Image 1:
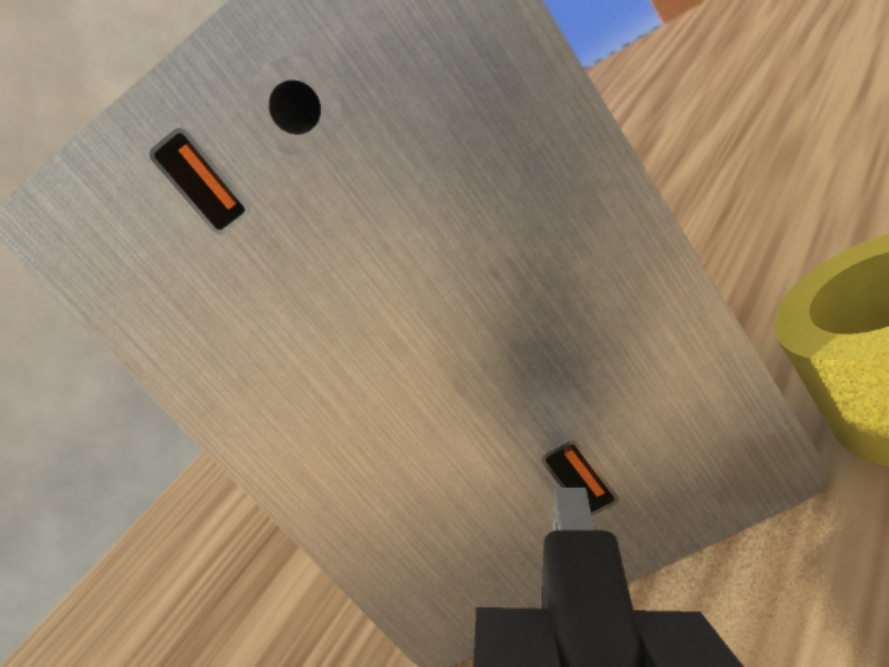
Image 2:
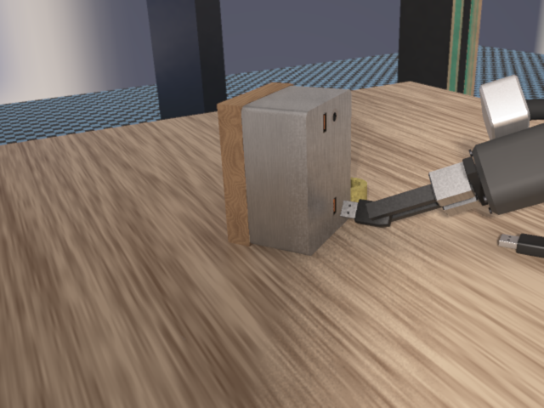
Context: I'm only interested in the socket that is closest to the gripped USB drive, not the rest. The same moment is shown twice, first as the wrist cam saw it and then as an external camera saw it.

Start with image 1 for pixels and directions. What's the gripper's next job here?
Twist the gripped USB drive 34° anticlockwise, as seen from its rear end. Shift the gripped USB drive 2.7 mm to the right and 1.1 mm nearer to the camera. Then guide it straight in.
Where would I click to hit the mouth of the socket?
[580, 479]
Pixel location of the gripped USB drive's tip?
[568, 520]
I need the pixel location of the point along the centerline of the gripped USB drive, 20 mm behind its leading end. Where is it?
[584, 627]
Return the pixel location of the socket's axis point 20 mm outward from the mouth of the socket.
[597, 572]
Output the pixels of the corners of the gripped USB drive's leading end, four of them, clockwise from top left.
[554, 486], [586, 486], [582, 552], [551, 552]
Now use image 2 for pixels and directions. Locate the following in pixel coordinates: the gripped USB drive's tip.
[342, 208]
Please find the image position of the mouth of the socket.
[334, 205]
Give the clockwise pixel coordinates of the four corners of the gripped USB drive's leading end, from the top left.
[343, 200], [345, 201], [341, 217], [339, 215]
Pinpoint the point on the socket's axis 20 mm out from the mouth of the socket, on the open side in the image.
[359, 210]
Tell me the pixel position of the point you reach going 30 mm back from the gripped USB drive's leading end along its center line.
[381, 215]
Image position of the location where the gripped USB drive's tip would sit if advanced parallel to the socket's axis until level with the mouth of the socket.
[333, 207]
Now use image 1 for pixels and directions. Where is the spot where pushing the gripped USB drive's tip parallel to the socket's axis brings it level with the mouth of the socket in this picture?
[563, 487]
